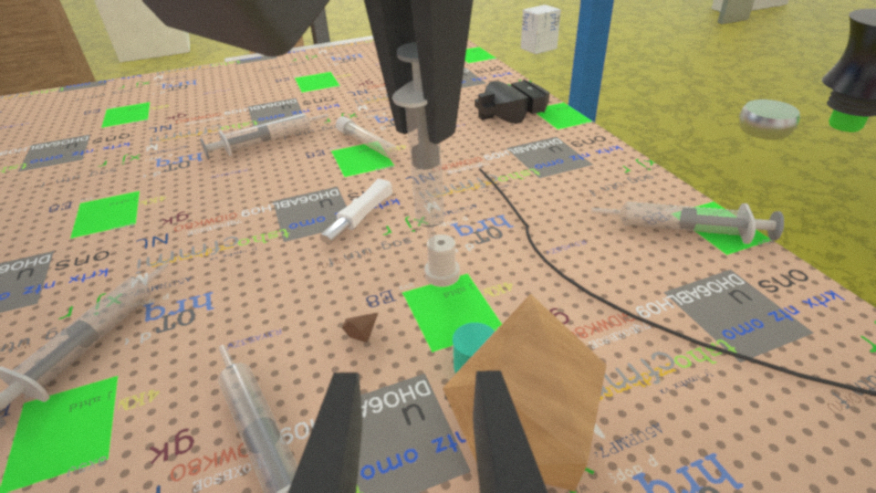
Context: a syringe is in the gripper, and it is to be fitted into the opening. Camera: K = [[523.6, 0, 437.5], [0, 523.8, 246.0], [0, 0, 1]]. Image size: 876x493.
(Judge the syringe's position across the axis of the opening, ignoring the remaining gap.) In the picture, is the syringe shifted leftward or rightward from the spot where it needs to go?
It's shifted leftward.
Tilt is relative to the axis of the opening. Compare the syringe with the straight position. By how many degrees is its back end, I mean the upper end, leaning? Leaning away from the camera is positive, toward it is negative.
-3.4°
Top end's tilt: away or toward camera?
toward
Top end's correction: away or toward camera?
away
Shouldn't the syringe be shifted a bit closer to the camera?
No
